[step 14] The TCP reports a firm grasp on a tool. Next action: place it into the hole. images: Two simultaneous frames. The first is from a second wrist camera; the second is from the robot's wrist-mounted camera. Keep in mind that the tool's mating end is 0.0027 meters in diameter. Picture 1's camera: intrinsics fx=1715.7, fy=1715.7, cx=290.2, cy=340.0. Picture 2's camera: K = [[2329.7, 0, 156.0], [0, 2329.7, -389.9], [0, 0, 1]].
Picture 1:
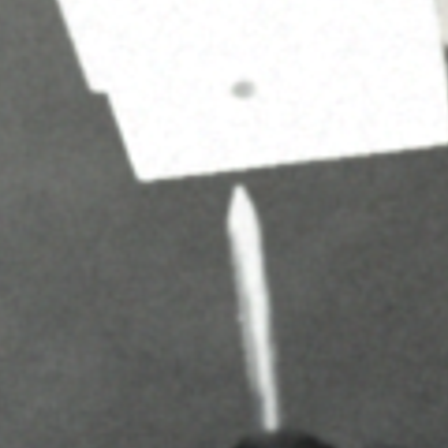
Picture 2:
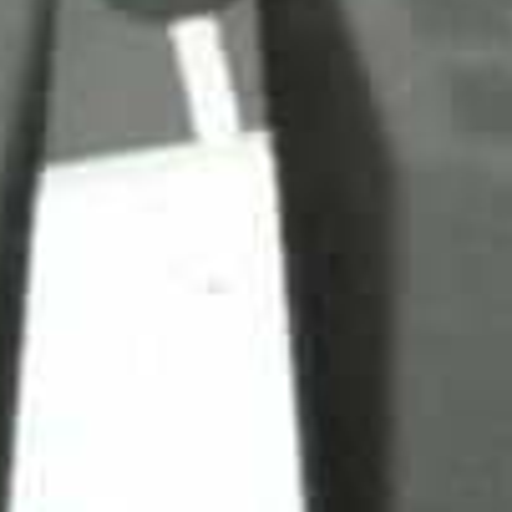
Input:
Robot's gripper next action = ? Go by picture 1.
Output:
Swing the tool's back end 8° left and 9° to the near side, pivoting on its tip. Move the tool 10.2 mm to the near side. Then slide it straight in.

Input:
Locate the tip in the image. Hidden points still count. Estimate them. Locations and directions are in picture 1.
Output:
[238, 187]

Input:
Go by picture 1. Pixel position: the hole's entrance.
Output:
[244, 90]

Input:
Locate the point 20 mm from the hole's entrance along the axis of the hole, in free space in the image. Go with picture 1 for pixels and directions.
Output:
[240, 257]

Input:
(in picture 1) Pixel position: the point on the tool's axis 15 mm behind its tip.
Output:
[257, 324]

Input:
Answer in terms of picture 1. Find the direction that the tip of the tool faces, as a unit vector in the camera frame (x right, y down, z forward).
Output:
[-0.13, -0.87, 0.47]

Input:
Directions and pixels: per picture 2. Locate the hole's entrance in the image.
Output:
[214, 301]

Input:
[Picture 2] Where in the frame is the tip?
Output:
[223, 153]

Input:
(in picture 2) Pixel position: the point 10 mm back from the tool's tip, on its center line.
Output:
[208, 89]

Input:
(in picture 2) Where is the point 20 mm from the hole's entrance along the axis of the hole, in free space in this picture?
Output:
[220, 225]

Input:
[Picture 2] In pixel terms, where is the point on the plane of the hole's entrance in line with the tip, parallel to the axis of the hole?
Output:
[222, 163]

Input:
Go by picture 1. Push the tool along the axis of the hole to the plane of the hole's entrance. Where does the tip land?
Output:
[238, 168]
